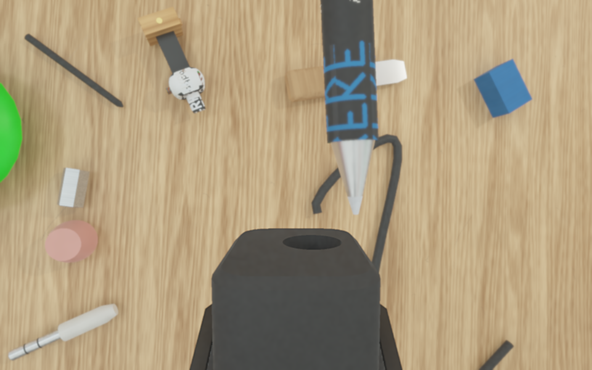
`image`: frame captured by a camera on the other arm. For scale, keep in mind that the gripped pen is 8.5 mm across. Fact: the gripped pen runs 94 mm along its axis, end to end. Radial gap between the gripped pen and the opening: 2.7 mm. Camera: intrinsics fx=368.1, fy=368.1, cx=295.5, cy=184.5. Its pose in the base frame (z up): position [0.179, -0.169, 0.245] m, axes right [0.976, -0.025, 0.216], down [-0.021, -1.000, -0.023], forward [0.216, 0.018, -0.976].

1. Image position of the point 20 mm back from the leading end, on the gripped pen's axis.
(350, 93)
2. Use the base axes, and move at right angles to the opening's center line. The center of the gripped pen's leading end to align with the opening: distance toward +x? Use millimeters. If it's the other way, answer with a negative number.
-1.0
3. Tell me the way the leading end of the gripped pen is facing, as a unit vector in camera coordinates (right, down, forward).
[0.05, 1.00, 0.07]
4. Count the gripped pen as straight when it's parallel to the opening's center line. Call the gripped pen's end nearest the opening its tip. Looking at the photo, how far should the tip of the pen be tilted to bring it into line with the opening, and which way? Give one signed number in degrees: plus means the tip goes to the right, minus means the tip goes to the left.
-3°
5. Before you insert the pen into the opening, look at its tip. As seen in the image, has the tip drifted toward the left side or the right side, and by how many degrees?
The right side, 3 degrees
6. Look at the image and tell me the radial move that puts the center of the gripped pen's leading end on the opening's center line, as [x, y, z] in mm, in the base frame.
[-1.0, 2.8, -24.1]
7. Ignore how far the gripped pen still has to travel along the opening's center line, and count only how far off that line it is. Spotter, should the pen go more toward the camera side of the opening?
No
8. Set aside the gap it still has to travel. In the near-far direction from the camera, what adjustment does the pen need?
Move it farther from the camera.
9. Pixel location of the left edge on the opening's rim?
(282, 241)
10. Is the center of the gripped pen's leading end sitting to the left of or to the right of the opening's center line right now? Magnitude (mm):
Right, 8.5 mm
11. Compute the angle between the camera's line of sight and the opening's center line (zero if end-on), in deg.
76°
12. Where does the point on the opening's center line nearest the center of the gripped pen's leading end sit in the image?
(312, 196)
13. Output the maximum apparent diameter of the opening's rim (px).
59 px
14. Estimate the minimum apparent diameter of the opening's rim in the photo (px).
15 px
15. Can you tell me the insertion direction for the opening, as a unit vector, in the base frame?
[0.00, -0.99, -0.12]
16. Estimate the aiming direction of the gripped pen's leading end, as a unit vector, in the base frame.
[0.05, -1.00, -0.08]
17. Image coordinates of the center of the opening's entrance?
(312, 241)
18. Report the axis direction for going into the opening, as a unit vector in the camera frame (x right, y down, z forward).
[0.00, 1.00, 0.10]
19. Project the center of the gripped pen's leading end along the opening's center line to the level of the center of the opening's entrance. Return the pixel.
(354, 275)
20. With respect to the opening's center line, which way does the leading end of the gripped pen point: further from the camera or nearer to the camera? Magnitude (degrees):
Nearer, 1°
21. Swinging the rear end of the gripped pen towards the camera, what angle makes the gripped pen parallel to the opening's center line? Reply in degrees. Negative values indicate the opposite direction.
+1
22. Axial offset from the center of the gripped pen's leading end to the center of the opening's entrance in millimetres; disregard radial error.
10.7 mm
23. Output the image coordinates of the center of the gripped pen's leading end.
(355, 214)
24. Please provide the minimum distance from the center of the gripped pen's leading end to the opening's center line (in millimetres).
24.3 mm
